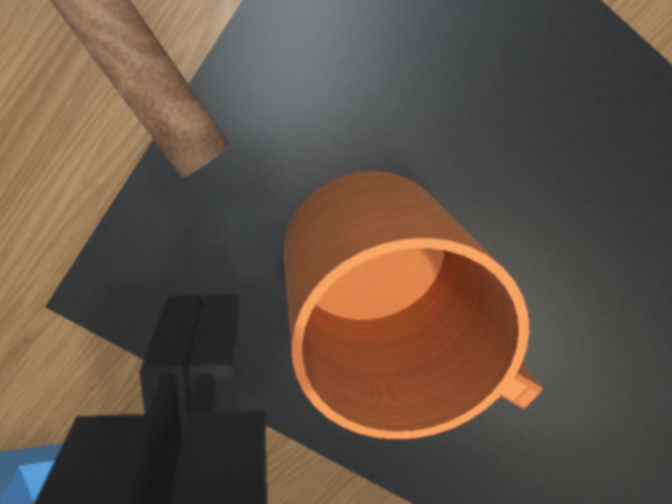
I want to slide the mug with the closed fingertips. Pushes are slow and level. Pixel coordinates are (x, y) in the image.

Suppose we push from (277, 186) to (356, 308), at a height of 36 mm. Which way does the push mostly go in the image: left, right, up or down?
down

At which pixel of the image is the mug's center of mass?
(390, 287)

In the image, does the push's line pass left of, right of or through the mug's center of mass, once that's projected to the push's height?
Left of it

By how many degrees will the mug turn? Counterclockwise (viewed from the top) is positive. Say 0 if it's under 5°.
29
